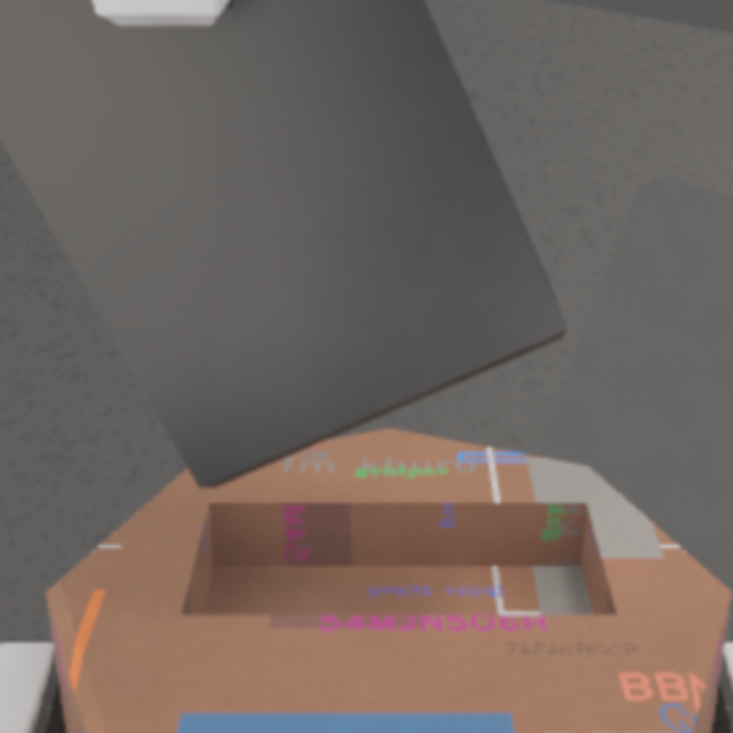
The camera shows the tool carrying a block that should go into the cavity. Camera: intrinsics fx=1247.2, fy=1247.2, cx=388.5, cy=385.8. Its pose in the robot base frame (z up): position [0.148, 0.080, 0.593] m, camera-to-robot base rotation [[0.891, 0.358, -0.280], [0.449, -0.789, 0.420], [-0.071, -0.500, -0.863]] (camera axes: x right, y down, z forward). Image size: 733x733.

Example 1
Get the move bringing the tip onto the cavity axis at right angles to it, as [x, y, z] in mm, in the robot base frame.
[-0.8, 3.8, -2.7]
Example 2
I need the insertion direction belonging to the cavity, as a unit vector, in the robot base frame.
[0.20, -0.53, -0.82]
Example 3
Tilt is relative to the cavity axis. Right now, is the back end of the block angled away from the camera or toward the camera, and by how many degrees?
Away from the camera, 6 degrees
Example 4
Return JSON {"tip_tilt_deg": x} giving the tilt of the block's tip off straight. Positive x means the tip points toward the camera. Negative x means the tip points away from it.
{"tip_tilt_deg": 6}
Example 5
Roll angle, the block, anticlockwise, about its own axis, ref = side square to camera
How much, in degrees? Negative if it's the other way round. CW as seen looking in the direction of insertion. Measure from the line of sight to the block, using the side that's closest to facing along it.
-10
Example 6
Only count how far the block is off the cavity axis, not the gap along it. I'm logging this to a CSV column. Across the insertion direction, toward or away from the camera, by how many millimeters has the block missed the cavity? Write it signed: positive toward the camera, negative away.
4.6
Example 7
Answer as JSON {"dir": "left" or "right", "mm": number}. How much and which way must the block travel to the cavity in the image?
{"dir": "right", "mm": 1.2}
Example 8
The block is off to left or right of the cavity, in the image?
Left
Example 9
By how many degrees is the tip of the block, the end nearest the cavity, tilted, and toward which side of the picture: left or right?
25° to the right
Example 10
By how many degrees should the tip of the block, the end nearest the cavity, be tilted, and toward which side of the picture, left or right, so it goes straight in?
25° to the left
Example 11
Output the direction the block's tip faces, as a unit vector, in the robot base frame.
[0.60, -0.35, -0.72]
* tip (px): (384, 391)
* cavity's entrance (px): (398, 554)
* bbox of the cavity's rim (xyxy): [180, 502, 617, 614]
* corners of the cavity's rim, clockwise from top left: (209, 502), (586, 502), (617, 614), (180, 614)
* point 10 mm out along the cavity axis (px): (398, 456)
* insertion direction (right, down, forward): [0.00, 0.90, 0.43]
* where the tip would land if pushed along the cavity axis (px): (385, 584)
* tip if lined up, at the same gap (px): (399, 367)
